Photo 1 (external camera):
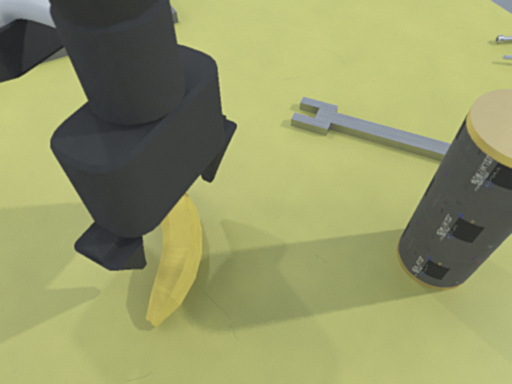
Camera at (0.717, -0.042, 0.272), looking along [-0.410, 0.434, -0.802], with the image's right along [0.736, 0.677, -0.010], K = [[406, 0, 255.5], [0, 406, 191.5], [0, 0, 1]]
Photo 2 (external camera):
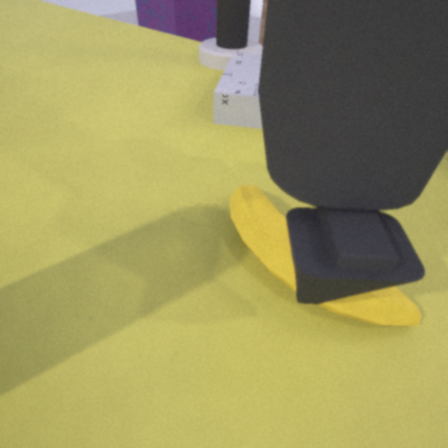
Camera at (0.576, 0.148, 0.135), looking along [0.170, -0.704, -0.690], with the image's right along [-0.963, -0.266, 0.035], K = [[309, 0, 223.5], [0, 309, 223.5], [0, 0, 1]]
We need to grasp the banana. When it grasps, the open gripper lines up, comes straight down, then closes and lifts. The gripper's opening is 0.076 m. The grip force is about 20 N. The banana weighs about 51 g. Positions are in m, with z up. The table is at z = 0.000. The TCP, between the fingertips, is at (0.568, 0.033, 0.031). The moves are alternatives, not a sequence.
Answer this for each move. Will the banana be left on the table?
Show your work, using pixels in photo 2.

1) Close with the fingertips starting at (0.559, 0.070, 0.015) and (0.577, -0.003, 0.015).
Open fingertips: (298, 314) and (281, 202)
Their height above the table: 0.015 m
Way in: clear.
The fingers overlap it by 0.010 m from their tips.
They meet a corner or a slope.
That's too steep for friction to hold.
Answer: Yes.

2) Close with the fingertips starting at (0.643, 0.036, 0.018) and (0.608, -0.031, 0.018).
Open fingertips: (153, 218) and (242, 165)
Their height above the table: 0.018 m
Way in: clear.
Between the pads: nothing. They close 0.010 m to the side of it.
Answer: Yes.
